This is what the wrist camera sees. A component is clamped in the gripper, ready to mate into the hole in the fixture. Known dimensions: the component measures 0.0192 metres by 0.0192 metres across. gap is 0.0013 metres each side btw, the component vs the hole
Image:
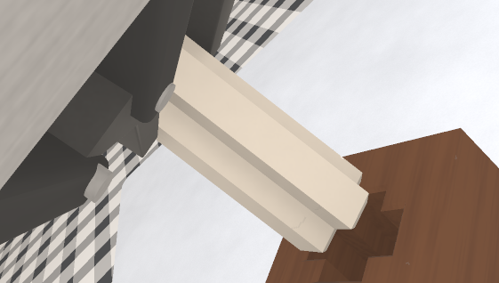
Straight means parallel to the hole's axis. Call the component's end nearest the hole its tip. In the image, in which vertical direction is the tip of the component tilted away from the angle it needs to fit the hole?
Up
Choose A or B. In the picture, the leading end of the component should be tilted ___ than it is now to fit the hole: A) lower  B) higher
A
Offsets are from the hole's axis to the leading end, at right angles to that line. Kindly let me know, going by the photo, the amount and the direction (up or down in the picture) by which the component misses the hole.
Up, 0.7 mm
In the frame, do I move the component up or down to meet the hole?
down
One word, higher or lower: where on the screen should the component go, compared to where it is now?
lower
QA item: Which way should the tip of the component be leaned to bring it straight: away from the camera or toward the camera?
The tip should be leaned 7.6° away from the camera.
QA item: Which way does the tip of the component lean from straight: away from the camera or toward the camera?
The tip leans 7.6° toward the camera.
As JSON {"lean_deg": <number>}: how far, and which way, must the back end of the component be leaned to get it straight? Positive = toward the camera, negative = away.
{"lean_deg": 7.6}
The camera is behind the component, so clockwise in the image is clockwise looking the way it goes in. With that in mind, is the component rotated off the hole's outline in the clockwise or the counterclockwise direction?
It's rotated off in the clockwise direction.
